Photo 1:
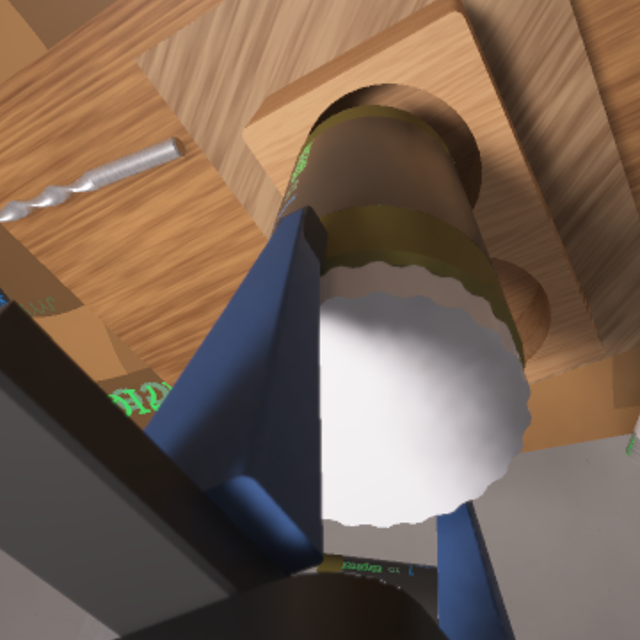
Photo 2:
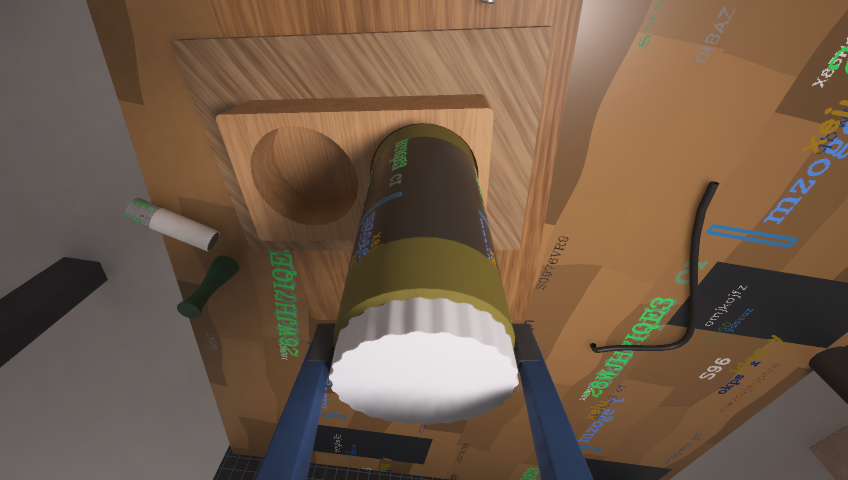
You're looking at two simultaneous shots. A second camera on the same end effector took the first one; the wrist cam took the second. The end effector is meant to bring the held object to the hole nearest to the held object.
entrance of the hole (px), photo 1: [391, 177]
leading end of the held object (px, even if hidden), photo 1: [375, 189]
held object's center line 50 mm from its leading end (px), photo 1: [376, 240]
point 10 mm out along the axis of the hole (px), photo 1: [390, 188]
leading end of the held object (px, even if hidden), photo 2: [424, 172]
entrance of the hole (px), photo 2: [423, 178]
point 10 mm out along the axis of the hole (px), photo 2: [423, 184]
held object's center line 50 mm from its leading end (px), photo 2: [424, 218]
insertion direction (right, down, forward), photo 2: [0.04, -0.56, 0.83]
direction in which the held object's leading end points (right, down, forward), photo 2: [0.00, -0.65, 0.76]
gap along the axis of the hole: 5.3 mm
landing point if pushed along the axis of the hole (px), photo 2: [424, 168]
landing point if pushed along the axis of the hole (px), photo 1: [376, 183]
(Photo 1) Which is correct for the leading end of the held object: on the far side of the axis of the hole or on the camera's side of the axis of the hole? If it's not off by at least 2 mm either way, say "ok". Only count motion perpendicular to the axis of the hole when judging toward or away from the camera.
far side
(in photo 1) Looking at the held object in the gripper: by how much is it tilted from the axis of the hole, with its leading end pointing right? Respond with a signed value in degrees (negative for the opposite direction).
-4
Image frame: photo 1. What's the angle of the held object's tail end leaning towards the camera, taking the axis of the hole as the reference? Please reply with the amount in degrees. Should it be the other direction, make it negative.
6
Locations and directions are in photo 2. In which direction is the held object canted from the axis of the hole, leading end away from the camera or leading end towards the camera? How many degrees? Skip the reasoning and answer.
towards, 6°
